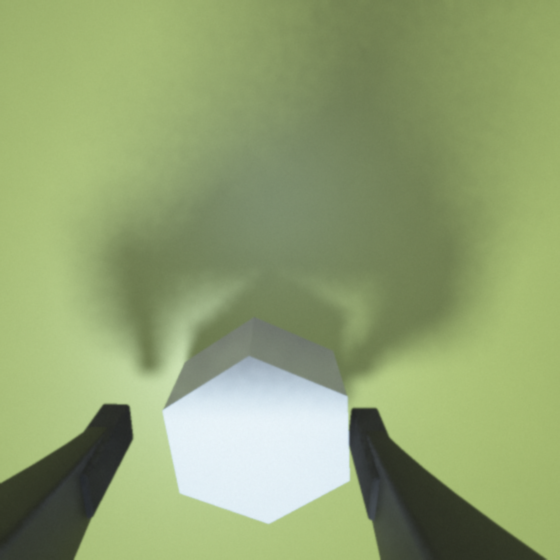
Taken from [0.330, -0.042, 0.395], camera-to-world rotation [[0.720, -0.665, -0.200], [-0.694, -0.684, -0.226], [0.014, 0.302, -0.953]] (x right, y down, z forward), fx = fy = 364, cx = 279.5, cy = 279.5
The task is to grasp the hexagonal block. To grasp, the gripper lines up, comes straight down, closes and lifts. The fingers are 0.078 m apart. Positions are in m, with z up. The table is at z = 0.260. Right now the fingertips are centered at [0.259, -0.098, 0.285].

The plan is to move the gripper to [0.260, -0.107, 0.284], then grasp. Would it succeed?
Yes.
